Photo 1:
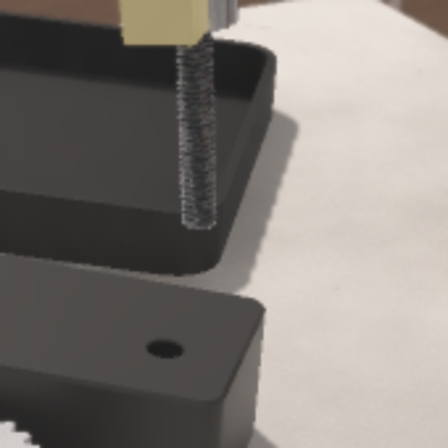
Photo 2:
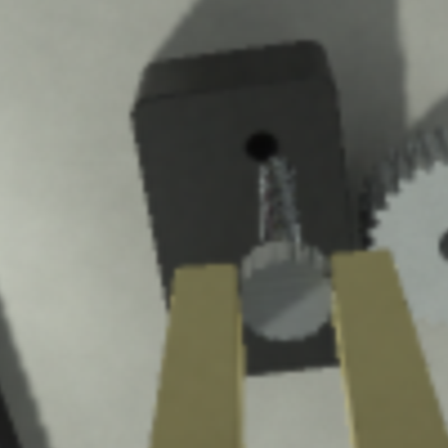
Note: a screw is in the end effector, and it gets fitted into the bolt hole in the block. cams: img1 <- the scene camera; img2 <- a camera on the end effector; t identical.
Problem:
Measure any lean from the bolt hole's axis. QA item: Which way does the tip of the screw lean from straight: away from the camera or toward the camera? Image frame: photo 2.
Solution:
The tip leans 5.6° toward the camera.
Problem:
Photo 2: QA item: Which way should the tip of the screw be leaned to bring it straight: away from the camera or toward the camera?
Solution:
The tip should be leaned 5.6° away from the camera.
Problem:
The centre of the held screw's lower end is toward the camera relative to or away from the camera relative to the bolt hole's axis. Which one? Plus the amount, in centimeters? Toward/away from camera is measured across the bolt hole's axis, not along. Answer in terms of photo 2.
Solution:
toward, 0.51 cm
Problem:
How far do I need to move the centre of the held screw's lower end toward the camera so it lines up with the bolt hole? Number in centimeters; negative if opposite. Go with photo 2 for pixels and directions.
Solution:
-0.51
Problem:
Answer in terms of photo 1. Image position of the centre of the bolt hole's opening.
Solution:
(165, 348)
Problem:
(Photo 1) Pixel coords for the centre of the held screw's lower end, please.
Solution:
(199, 222)
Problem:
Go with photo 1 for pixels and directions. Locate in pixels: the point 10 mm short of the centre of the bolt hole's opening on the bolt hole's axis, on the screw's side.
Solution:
(168, 297)
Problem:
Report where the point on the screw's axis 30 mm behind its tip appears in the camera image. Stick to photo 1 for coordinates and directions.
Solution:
(194, 48)
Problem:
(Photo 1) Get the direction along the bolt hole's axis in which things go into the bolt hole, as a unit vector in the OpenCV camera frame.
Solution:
[-0.07, 0.82, 0.56]
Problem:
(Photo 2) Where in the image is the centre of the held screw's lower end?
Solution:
(276, 172)
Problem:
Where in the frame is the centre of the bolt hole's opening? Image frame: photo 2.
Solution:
(262, 147)
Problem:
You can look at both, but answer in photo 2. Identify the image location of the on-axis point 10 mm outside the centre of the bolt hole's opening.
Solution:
(263, 165)
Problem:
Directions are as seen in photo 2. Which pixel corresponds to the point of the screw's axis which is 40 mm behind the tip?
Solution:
(286, 299)
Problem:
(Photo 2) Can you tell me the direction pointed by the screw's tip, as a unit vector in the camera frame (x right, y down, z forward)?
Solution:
[0.06, -0.44, 0.90]
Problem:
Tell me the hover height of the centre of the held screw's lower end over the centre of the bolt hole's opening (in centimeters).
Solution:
2.64 cm
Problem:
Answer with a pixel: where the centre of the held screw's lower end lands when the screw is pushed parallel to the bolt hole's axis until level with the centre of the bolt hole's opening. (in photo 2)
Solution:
(271, 122)
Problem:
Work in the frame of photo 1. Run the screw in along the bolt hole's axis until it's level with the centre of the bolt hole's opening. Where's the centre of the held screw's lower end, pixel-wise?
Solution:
(189, 359)
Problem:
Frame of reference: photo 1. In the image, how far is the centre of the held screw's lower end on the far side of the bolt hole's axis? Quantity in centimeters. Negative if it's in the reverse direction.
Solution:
-0.36
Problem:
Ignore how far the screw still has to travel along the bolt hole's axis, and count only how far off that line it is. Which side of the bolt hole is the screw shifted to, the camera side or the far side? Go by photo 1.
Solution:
The camera side, 3.6 mm.
